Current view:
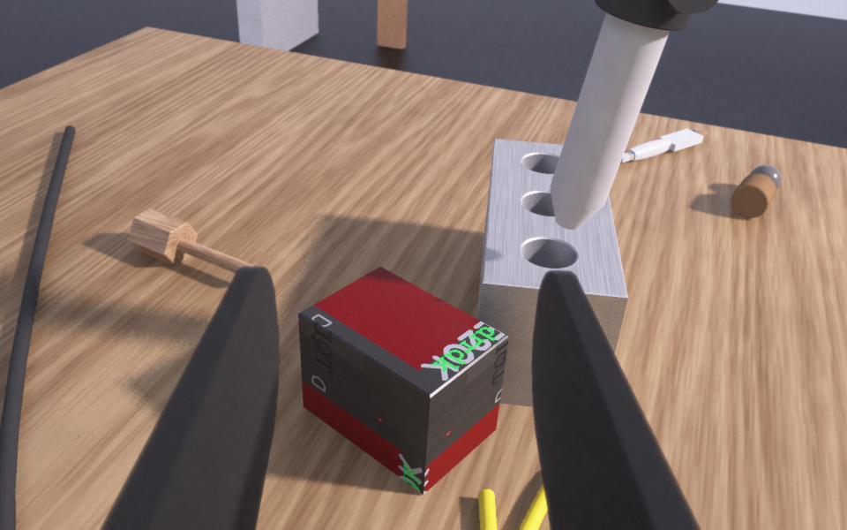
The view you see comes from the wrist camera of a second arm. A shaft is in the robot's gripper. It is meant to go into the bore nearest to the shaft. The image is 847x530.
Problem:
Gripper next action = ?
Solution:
Tilt the shaft's rear end 8.2 deg left, pivoting on its tip. Move the shaft 5 mm left and 6 mm to the far side. Then guide it straight in.

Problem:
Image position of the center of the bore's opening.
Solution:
(549, 252)

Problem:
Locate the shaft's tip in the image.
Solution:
(567, 223)

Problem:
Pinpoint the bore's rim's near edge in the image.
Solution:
(546, 266)

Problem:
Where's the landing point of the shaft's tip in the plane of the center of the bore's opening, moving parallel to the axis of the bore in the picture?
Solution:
(560, 263)

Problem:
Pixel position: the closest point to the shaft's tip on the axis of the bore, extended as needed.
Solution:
(555, 212)

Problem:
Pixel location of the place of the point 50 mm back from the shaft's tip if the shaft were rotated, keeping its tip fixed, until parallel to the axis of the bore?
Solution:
(592, 81)
